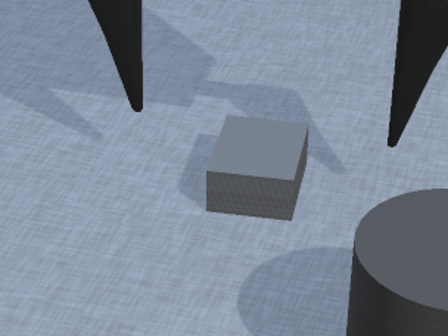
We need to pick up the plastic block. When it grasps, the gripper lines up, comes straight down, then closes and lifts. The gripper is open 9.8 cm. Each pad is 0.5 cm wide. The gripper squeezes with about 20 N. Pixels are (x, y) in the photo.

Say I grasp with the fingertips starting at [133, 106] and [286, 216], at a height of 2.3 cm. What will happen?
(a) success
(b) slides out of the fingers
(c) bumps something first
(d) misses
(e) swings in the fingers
d
